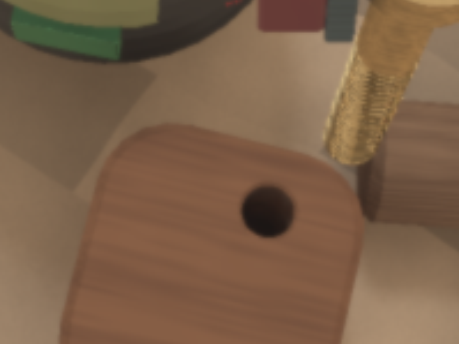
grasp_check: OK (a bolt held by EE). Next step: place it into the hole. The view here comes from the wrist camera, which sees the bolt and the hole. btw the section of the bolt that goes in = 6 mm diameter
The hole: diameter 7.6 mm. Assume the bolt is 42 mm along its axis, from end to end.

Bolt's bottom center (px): (350, 138)
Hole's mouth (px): (268, 211)
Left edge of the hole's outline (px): (241, 210)
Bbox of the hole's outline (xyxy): [241, 184, 294, 237]

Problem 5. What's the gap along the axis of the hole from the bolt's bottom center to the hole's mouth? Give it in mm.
Hard to tell when looking along the axis: probably 38 to 59 mm. A look from the side would help.
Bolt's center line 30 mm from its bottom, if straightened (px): (406, 59)
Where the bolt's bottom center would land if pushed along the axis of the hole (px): (289, 225)
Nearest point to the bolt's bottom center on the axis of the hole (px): (320, 119)

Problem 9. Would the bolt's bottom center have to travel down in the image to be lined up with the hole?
No

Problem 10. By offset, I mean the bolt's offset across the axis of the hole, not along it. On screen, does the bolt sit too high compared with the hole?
No

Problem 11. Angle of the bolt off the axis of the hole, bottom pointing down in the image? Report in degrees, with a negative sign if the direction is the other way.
9
